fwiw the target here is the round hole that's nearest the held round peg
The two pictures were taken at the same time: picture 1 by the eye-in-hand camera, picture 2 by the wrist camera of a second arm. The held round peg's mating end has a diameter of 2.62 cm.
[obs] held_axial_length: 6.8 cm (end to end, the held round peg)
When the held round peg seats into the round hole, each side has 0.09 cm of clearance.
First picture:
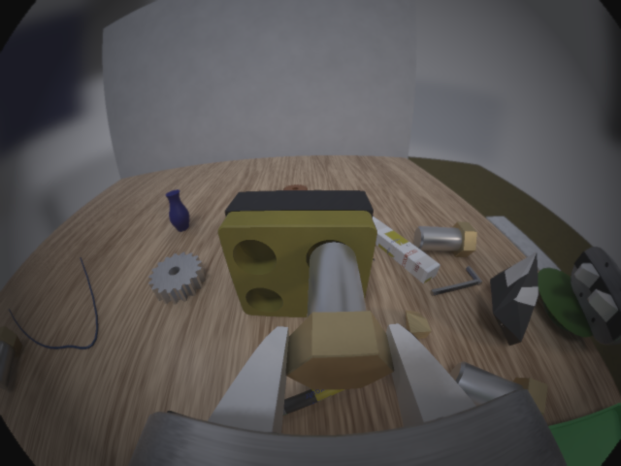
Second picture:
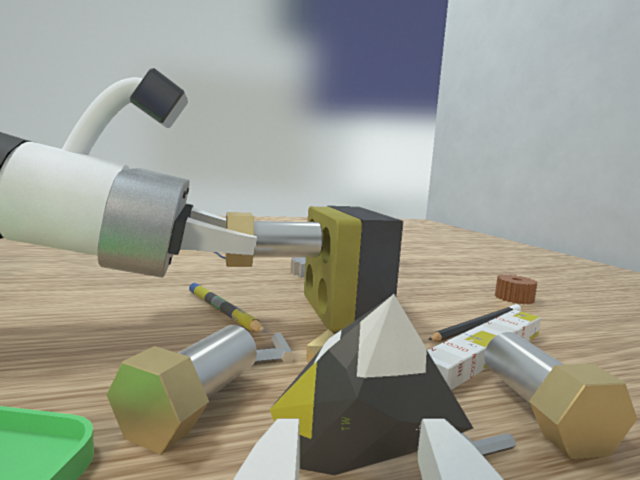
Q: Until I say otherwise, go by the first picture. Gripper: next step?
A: Shift the held round peg 2.0 mm to the left and 4.1 mm further from the camera. Then guide it straight in.
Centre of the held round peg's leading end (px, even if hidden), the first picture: x=332, y=259
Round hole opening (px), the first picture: x=329, y=258
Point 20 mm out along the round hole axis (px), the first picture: x=330, y=283
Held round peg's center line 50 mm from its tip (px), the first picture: x=338, y=336
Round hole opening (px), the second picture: x=325, y=245
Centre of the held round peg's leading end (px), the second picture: x=319, y=239
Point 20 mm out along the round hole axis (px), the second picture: x=299, y=244
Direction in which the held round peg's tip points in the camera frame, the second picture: [0.97, 0.01, 0.25]
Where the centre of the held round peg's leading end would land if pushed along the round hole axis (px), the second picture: x=326, y=240
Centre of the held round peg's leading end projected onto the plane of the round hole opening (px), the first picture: x=332, y=253
